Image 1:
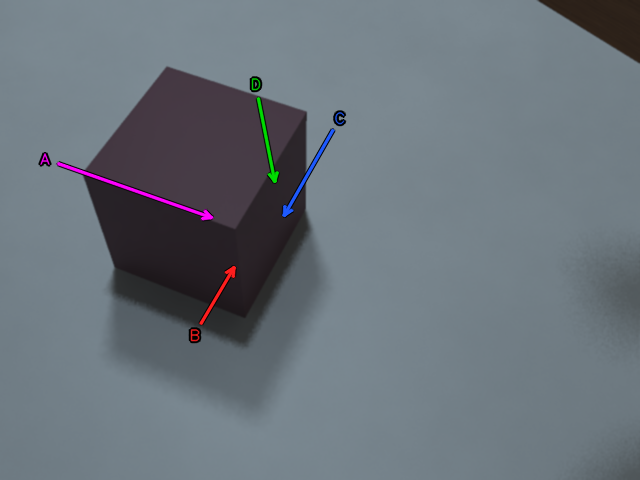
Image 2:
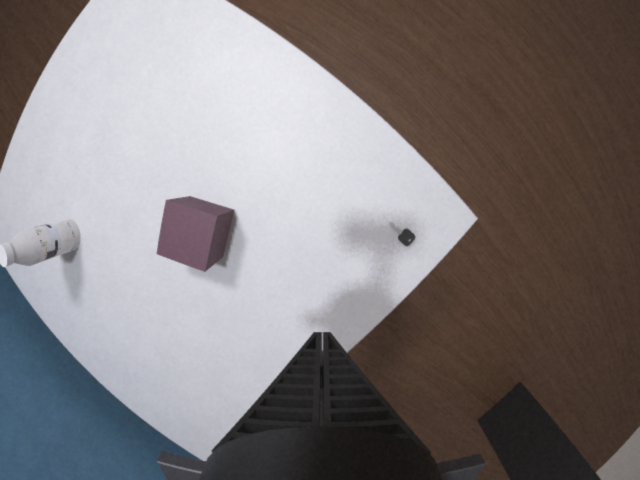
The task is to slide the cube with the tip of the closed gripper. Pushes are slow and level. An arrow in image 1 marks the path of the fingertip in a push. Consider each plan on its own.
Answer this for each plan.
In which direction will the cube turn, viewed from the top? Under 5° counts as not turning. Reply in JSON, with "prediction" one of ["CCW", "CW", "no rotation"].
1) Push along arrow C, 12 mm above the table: {"prediction": "CW"}
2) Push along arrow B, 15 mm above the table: {"prediction": "CCW"}
